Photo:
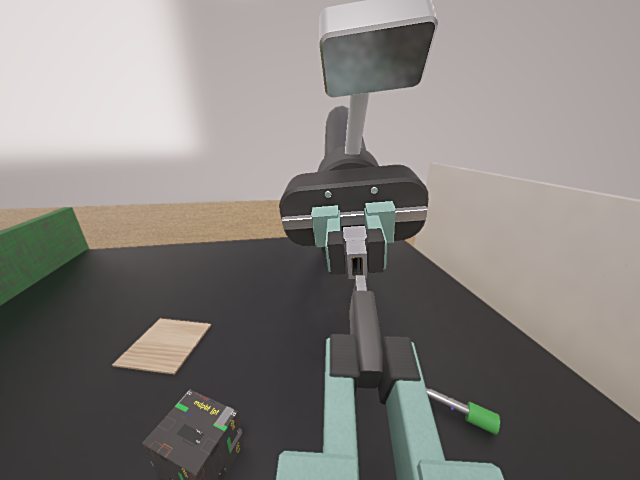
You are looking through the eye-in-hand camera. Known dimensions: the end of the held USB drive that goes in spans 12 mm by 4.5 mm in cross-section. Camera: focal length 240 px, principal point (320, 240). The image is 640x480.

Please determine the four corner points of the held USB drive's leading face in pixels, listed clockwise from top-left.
(355, 274), (364, 275), (361, 290), (353, 290)
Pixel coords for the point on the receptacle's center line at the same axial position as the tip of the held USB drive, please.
(359, 286)
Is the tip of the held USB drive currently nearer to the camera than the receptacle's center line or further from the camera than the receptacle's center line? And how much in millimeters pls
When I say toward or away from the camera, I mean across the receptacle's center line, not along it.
2.0 mm nearer
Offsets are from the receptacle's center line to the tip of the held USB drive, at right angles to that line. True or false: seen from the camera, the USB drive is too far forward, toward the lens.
True
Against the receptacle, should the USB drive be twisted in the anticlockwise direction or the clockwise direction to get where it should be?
anticlockwise
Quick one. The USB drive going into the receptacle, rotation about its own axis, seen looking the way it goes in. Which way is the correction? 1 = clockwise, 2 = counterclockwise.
2
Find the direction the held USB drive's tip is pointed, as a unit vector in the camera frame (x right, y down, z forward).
[0.05, -0.63, 0.78]
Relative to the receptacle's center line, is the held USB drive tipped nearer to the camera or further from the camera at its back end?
further
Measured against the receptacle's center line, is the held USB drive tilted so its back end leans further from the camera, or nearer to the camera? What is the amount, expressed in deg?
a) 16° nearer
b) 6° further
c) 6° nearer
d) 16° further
b
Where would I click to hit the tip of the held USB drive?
(358, 283)
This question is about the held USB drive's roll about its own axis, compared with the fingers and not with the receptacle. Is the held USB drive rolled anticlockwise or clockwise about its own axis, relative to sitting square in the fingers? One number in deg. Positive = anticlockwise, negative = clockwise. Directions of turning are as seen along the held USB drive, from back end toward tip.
0
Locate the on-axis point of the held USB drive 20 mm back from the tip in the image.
(362, 317)
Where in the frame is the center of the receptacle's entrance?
(357, 266)
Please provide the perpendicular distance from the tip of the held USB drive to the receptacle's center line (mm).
2.0
